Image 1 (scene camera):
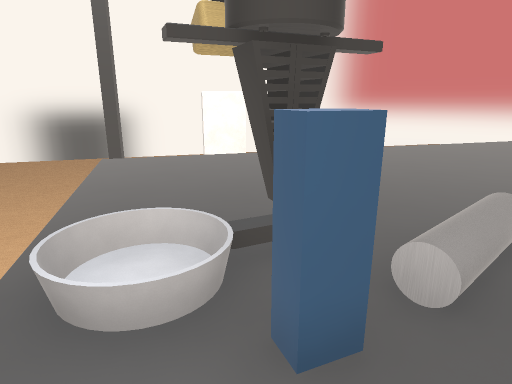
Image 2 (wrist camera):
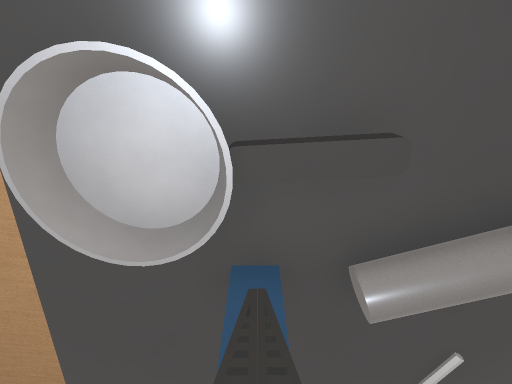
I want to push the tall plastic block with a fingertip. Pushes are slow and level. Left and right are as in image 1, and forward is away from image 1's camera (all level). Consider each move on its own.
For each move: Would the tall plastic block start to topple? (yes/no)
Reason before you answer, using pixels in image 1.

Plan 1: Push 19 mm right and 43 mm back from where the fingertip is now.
Center of mass: [321, 238]
Path: [280, 200] to [327, 227]
The push is 65 mm up, and the edge of the base is 14 mm past the center of mass.
Tipping takes table friction over about 0.2, and most tables have more.
Answer: yes

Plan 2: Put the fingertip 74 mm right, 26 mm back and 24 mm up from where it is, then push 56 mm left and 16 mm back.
Center of mass: [321, 238]
Path: [435, 169] to [328, 176]
The push is 89 mm up, and the edge of the base is 19 mm past the center of mass.
Tipping takes table friction over about 0.2, and most tables have more.
Answer: yes
